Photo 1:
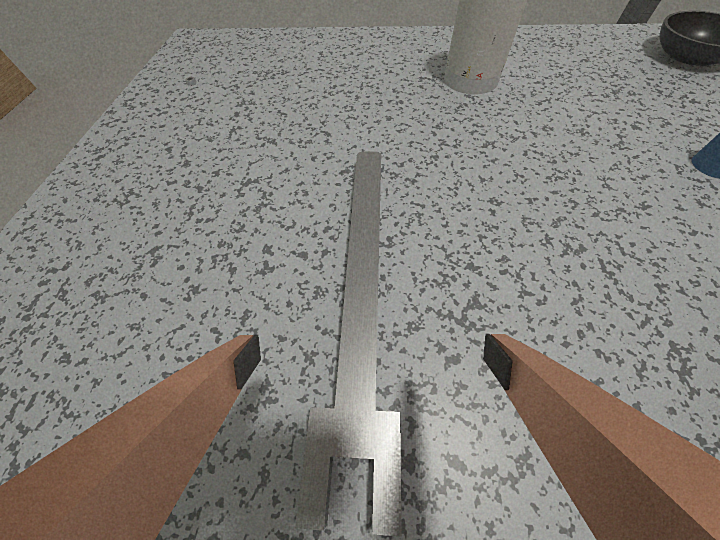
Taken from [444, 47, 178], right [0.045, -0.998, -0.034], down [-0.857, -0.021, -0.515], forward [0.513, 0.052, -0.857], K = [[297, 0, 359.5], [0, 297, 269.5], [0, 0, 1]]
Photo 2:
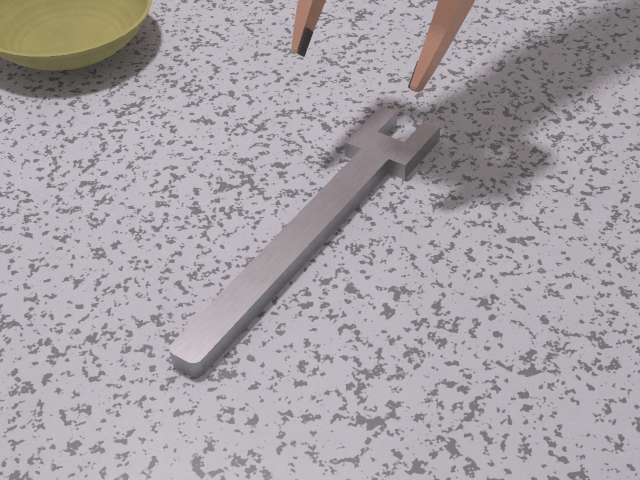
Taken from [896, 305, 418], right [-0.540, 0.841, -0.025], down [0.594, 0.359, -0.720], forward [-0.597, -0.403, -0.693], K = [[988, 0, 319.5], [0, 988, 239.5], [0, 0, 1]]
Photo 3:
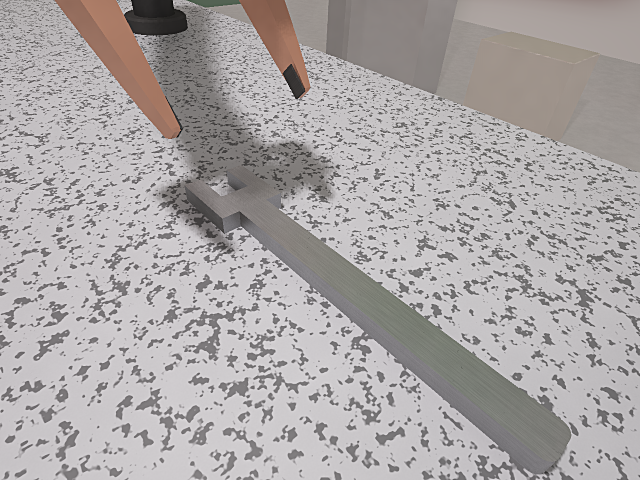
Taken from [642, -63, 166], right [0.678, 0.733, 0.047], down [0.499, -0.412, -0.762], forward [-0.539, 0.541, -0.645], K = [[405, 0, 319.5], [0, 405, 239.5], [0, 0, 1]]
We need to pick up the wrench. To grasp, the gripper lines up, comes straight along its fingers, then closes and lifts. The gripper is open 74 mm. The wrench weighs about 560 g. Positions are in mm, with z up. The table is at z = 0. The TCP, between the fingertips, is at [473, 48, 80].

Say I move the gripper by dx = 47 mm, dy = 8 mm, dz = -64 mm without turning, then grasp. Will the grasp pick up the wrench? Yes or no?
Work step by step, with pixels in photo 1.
Open fingertips: [297, 300] and [421, 299]
Their height above the table: 16 mm
Way in: clear.
Between the pads: nothing. They close 1 mm to the side of it.
Answer: No
